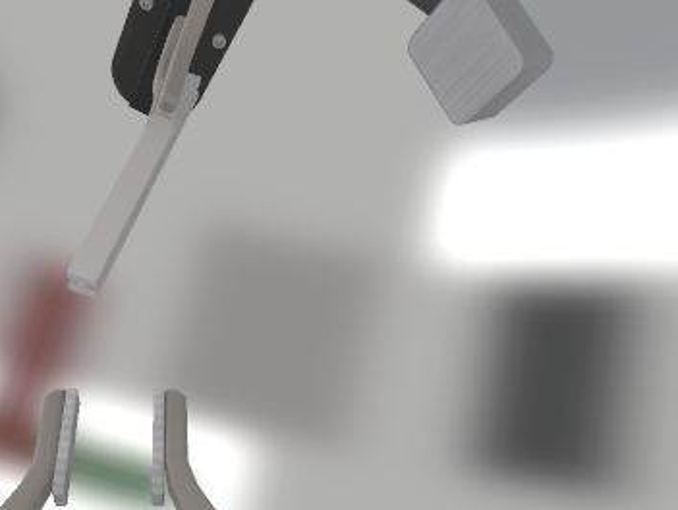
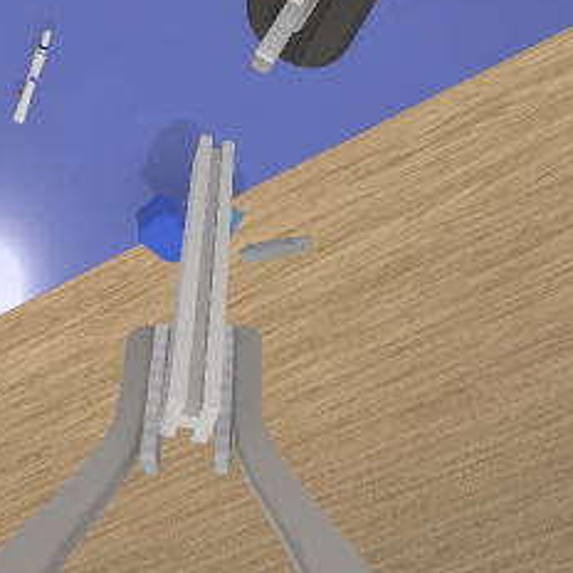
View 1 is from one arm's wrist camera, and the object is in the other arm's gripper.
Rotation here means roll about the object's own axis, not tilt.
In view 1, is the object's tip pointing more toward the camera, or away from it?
toward
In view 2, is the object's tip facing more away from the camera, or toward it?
away
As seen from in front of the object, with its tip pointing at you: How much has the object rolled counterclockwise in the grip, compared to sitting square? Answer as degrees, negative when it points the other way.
17
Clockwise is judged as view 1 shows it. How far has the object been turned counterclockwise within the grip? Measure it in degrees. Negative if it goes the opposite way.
17
